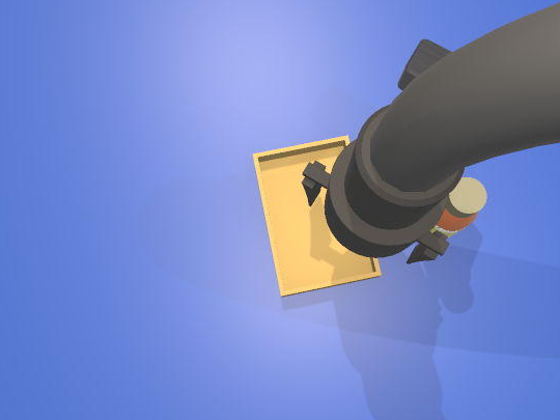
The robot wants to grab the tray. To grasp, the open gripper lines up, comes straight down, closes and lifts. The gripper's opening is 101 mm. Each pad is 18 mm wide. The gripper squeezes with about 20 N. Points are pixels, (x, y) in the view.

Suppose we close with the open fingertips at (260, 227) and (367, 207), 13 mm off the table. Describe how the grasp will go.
It's held firmly, and lifts cleanly.
